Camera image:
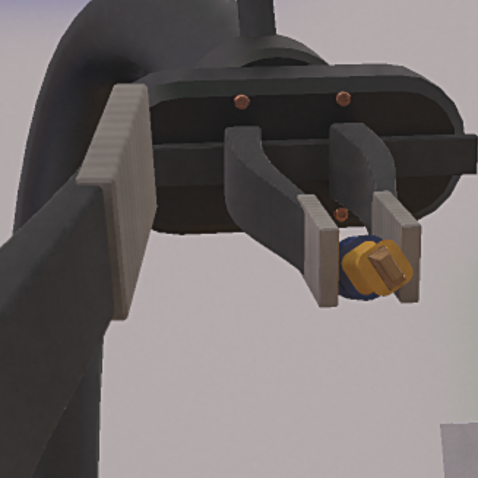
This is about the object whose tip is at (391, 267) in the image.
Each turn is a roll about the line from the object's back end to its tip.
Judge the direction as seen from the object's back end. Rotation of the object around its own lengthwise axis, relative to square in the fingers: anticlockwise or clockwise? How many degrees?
clockwise, 31 deg
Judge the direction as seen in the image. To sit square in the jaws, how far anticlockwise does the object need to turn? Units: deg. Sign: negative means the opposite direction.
-31
